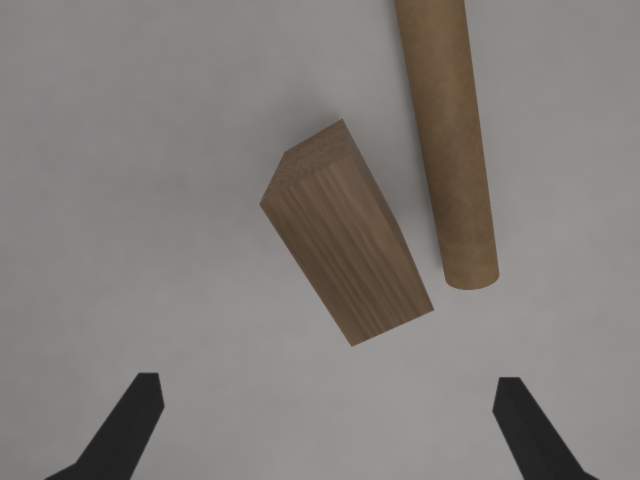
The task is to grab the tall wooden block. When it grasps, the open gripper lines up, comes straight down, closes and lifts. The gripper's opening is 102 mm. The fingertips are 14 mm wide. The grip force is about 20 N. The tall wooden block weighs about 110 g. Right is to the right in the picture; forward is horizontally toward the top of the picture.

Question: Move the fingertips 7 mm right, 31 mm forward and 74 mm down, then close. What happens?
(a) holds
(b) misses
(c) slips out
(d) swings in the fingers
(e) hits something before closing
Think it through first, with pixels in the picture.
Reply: Open fingertips: [227, 215] and [460, 216]
Their height above the table: 40 mm
Way in: clear.
The fingers overlap it by 45 mm from their tips.
Width at the pads: 46 mm
Once gripped, the pads press on it about 10° from head-on.
Weight: about 110 g
Center of mass: [346, 217], 1 mm horizontally from the middle of where it's gripped
The pads can hold that.
Answer: a
